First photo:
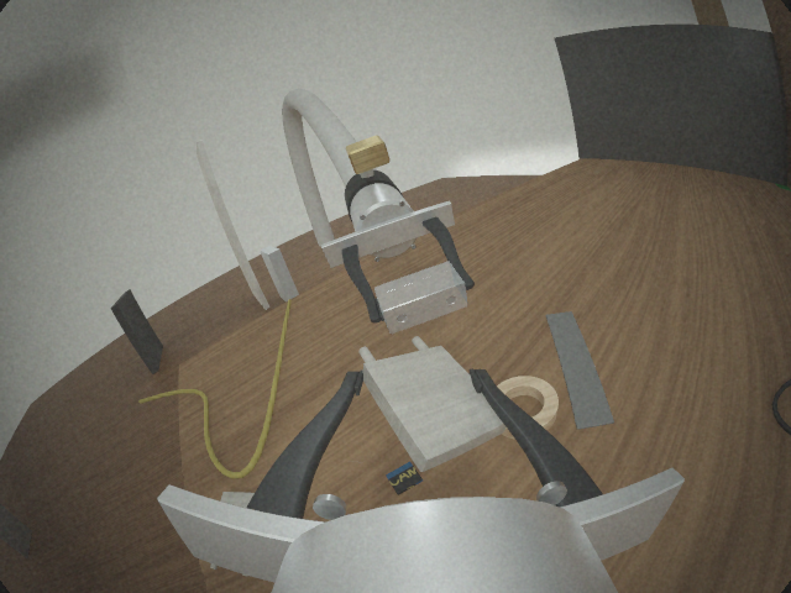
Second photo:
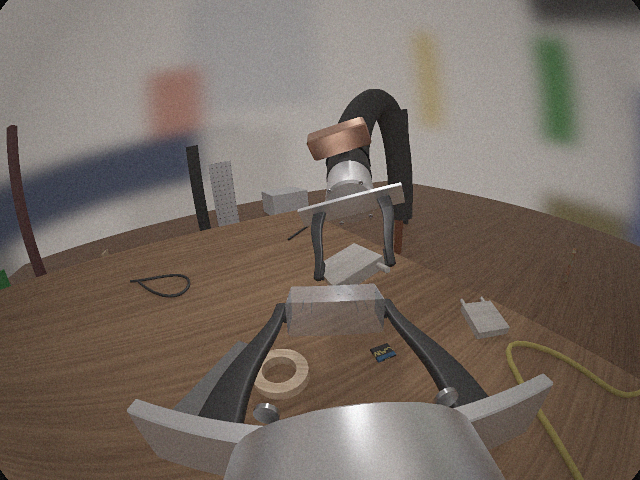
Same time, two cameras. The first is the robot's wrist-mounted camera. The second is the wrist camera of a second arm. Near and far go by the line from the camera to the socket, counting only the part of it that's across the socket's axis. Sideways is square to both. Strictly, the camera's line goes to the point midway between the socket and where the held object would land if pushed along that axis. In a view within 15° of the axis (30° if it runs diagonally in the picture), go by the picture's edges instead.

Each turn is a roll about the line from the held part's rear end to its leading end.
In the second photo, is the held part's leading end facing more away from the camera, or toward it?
toward
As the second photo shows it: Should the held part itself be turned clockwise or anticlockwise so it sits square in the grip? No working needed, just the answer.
clockwise
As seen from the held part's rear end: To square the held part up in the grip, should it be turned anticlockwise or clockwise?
anticlockwise
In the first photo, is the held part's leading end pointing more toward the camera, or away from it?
away
